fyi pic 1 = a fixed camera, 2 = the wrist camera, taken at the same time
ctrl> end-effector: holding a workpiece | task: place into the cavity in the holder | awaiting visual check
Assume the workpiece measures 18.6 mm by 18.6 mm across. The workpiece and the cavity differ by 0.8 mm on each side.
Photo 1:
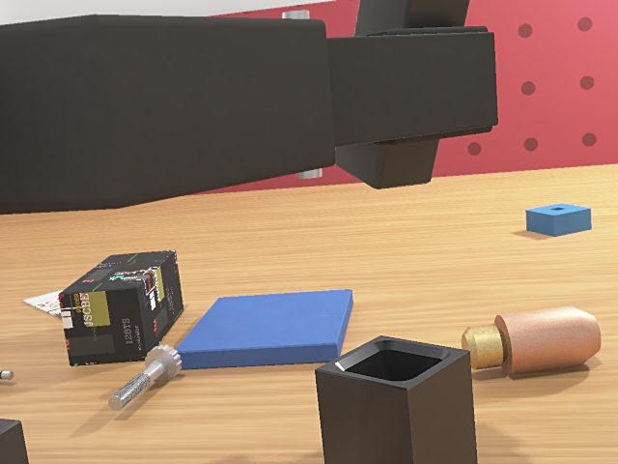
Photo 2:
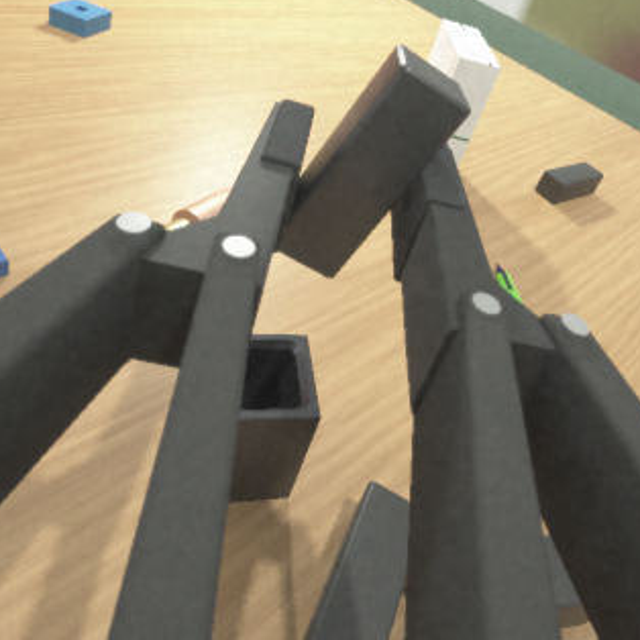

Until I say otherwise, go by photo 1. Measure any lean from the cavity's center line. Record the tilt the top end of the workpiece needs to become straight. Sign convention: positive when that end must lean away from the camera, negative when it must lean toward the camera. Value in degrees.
12°
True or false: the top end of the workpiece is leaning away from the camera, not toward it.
False
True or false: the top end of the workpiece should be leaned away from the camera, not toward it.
True
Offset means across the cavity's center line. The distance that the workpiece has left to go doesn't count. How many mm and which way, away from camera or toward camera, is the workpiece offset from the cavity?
1.7 mm away from the camera.
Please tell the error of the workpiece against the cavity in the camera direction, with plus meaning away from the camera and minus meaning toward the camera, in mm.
+1.7 mm
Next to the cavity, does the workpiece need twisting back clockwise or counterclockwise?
counterclockwise
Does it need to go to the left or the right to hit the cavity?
left
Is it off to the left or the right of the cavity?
right
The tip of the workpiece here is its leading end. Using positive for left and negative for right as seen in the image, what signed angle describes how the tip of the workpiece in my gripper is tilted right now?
15°
